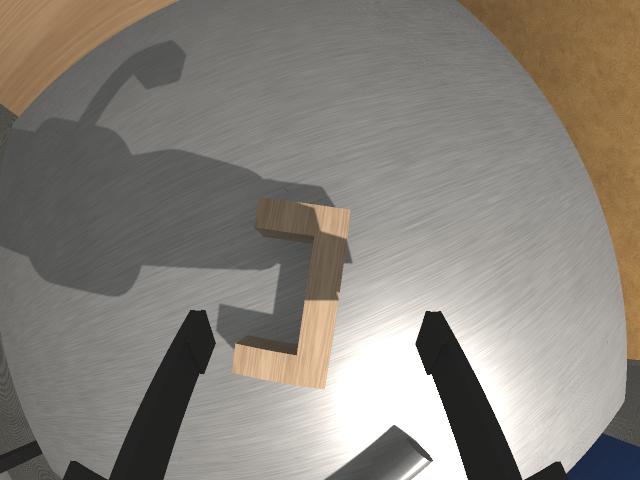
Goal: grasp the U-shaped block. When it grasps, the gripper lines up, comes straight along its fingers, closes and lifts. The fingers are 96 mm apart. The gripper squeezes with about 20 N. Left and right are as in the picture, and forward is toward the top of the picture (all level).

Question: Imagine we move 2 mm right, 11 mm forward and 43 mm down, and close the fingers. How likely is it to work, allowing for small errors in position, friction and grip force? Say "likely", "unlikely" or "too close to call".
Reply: likely
